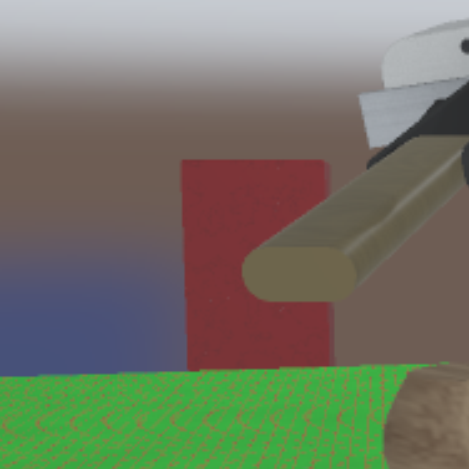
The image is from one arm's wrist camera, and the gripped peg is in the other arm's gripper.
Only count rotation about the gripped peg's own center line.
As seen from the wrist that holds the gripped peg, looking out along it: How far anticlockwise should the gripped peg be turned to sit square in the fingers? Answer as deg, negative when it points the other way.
-7
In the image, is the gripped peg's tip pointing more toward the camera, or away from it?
Toward
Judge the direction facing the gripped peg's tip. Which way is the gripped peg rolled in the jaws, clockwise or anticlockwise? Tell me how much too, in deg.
7° clockwise
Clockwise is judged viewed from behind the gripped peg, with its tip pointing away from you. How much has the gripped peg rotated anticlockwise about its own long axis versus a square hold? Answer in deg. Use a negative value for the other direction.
7
